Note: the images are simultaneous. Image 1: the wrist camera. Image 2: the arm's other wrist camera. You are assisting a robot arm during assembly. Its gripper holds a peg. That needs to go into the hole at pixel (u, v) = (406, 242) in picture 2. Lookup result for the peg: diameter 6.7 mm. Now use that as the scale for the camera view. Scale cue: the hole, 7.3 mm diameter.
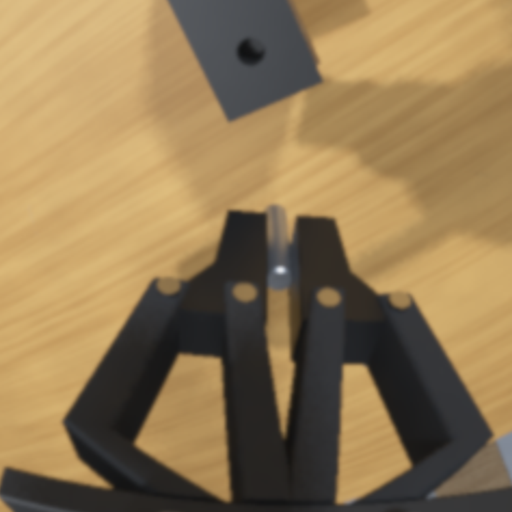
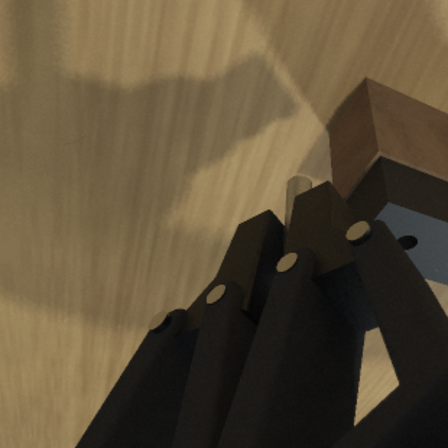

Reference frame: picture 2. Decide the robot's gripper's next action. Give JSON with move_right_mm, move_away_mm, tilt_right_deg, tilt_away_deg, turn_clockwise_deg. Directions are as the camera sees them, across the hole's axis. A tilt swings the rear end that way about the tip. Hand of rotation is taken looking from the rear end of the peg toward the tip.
{"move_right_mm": 28.4, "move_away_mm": 34.5, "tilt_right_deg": 1, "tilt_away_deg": 1, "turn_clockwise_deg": 0}
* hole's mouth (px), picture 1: (250, 51)
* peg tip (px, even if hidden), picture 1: (274, 213)
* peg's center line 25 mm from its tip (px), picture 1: (278, 270)
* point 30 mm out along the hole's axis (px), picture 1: (250, 88)
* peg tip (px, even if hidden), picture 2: (299, 183)
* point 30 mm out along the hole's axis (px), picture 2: (423, 327)
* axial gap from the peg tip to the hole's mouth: 4.0 mm
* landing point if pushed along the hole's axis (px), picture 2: (299, 173)
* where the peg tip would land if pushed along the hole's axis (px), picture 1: (273, 206)

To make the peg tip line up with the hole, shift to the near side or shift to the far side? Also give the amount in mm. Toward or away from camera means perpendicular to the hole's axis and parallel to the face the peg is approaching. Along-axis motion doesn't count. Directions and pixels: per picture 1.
near side, 44.5 mm

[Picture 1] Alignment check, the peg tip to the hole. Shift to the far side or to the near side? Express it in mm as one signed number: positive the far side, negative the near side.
-44.5

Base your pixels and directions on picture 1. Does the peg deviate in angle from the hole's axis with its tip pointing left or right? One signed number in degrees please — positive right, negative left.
0
